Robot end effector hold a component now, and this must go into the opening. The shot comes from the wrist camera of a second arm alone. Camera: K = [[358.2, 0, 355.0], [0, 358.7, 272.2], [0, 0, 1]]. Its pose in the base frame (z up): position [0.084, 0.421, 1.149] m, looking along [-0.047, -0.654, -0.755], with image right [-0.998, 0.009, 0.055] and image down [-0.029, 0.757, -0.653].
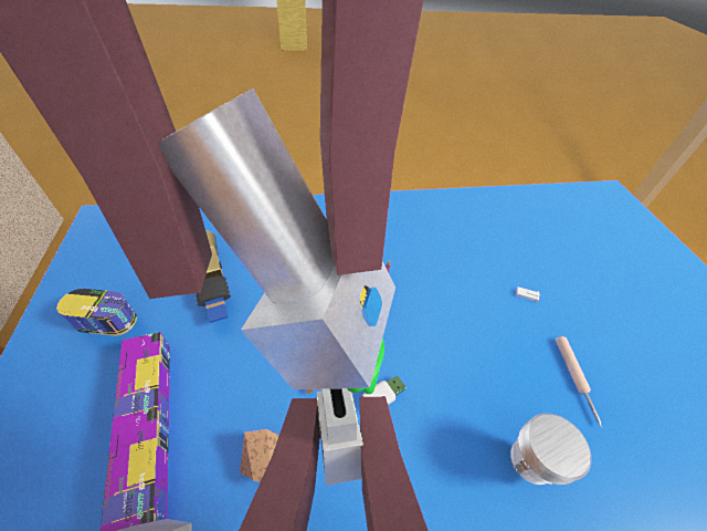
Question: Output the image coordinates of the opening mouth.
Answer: (337, 398)

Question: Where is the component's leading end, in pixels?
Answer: (374, 374)

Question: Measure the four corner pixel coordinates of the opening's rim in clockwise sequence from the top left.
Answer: (329, 382), (339, 381), (346, 416), (335, 417)

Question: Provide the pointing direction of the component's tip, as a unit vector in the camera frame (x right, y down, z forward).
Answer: [0.42, 0.75, 0.52]

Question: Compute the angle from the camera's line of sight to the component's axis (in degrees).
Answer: 43.8°

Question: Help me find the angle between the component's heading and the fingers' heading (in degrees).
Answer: 23.1°

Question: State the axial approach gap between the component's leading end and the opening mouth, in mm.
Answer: 11.6 mm

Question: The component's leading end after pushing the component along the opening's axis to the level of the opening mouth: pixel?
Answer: (372, 404)

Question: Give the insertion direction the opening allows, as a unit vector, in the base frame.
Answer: [-0.04, 0.33, -0.94]

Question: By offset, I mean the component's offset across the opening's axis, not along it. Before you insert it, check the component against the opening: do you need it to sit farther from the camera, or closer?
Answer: Farther

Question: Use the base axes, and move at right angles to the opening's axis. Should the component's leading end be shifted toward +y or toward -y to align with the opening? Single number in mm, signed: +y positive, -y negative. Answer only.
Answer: -2.1

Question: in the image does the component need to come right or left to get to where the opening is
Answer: left

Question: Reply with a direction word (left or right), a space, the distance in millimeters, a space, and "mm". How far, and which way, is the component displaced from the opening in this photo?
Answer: right 10.0 mm

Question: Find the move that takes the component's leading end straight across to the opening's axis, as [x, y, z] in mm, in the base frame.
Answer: [9.9, -2.1, -1.2]

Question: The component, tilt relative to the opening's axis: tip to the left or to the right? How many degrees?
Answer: right, 24.9°

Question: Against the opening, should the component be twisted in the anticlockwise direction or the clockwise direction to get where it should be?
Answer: anticlockwise

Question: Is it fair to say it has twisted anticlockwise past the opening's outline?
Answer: No

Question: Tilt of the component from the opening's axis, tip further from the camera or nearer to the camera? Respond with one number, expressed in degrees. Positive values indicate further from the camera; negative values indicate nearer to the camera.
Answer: 4.6

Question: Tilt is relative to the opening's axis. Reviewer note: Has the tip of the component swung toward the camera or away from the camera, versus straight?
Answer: The tip has swung 4.6° away from the camera.

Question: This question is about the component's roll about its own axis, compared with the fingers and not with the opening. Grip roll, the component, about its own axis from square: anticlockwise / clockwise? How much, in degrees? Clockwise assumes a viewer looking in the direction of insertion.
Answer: clockwise, 27.8°

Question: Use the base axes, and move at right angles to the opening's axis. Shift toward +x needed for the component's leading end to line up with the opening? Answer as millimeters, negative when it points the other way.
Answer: 9.9

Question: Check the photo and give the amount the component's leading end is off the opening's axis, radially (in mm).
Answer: 10.2 mm
